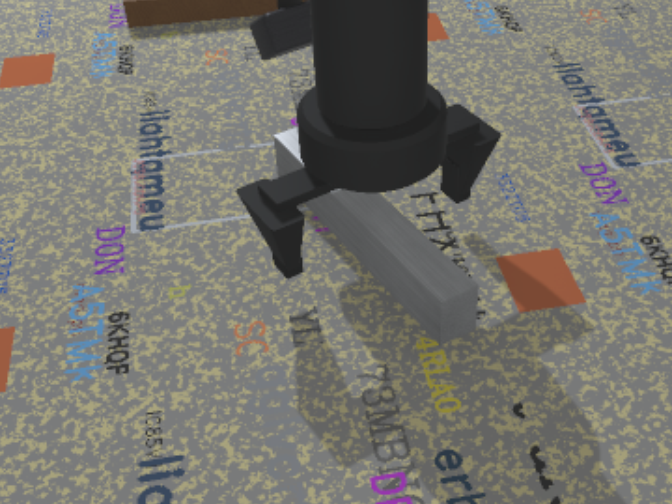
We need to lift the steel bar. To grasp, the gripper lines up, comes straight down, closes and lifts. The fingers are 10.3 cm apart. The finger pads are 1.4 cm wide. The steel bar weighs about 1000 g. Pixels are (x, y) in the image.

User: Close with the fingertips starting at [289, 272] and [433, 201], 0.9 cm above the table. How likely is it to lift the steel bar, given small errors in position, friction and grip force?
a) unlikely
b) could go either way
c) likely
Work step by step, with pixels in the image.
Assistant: Way in: clear.
The fingers overlap it by 2.2 cm from their tips.
Width at the pads: 2.3 cm
Once gripped, the pads press on it head-on.
Weight: about 1000 g
Center of mass: [366, 224], 0.1 cm horizontally from the middle of where it's gripped
The pads can hold that.
Answer: c
